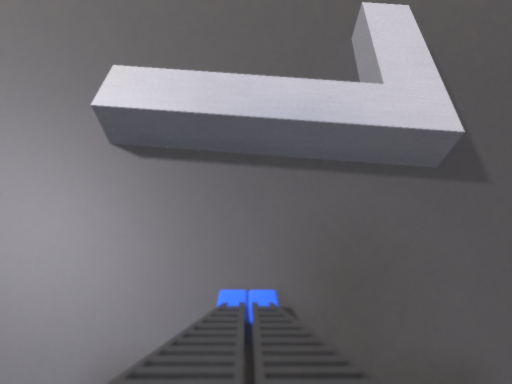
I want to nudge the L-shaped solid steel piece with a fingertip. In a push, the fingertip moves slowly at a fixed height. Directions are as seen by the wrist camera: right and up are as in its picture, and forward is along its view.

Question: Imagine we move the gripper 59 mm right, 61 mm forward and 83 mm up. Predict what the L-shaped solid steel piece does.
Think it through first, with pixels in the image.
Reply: The push goes from [248, 300] to [361, 106].
In the image, it goes mostly up.
The center of mass is at [319, 94]. Projected to the push's height, it's at [316, 105].
The push's line passes right of the center of mass.
Pushing up, right of the center of mass, turns it counterclockwise.
Answer: It slides, and turns counterclockwise by about 15° (seen from above).
